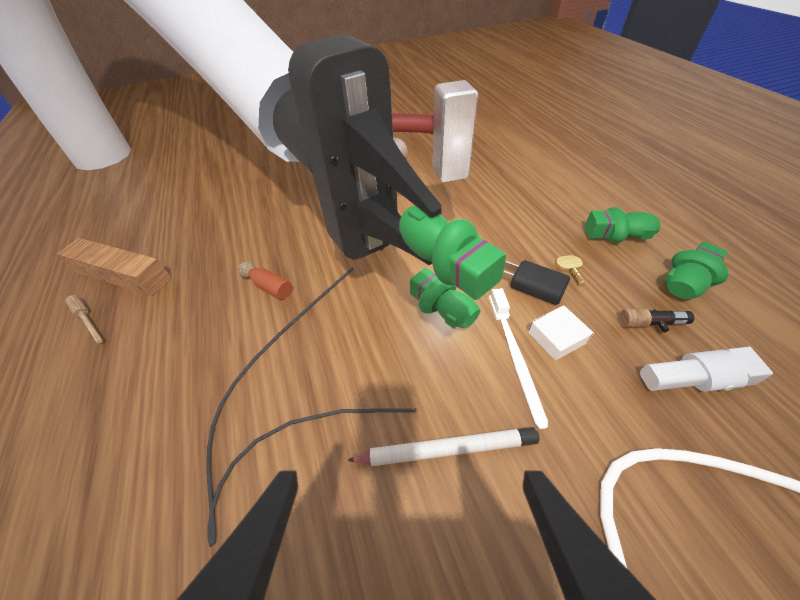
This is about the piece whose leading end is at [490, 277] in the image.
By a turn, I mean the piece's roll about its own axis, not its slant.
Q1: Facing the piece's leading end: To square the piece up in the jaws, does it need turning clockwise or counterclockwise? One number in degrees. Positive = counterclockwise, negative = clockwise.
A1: -5.5
